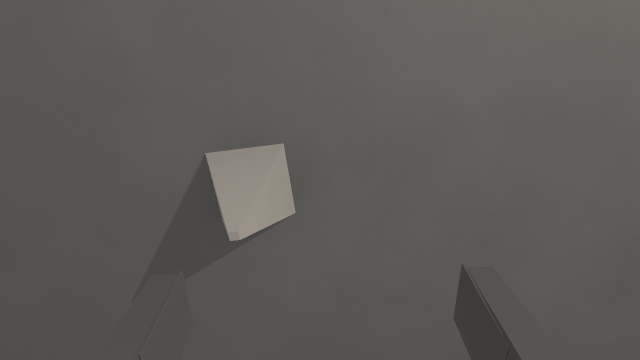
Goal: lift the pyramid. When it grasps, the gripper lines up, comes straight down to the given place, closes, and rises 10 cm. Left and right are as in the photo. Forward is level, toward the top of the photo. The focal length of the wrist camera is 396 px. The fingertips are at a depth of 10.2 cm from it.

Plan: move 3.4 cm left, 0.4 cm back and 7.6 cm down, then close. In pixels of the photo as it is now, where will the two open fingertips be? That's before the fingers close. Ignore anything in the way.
(163, 187) and (321, 183)

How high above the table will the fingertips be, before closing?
3.2 cm

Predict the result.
It's held firmly, and lifts cleanly.
